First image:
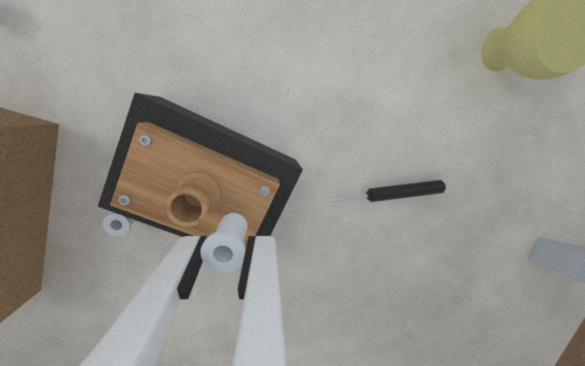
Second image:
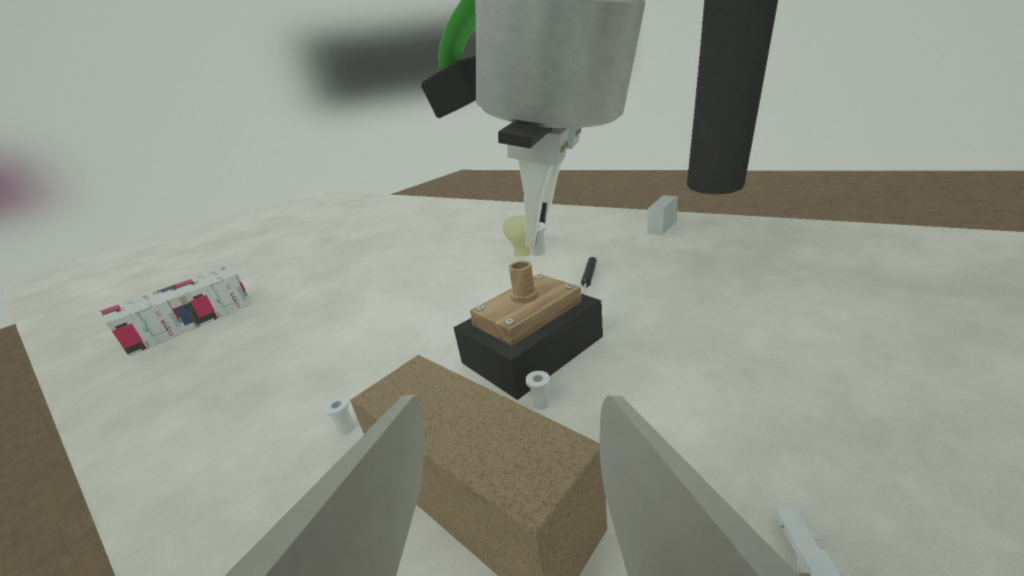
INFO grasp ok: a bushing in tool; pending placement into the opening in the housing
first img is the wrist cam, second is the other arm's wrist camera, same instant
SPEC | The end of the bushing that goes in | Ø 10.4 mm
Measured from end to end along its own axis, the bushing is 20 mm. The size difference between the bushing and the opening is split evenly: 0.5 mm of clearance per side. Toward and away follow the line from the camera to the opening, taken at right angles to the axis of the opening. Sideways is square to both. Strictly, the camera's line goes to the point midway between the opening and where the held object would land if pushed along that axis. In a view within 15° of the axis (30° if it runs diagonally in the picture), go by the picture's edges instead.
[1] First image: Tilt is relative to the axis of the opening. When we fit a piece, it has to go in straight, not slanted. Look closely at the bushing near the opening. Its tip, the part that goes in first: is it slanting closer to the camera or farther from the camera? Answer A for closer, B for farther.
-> A
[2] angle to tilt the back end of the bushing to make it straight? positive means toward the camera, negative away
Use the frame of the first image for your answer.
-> +5°
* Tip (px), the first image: [234, 225]
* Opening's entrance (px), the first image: [186, 209]
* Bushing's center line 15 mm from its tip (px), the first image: [226, 246]
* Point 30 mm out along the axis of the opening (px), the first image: [155, 248]
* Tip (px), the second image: [537, 252]
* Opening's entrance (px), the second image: [520, 265]
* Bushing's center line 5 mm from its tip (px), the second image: [537, 246]
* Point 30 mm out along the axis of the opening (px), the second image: [514, 222]
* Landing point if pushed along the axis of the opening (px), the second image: [538, 254]
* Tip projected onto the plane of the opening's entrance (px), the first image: [234, 223]
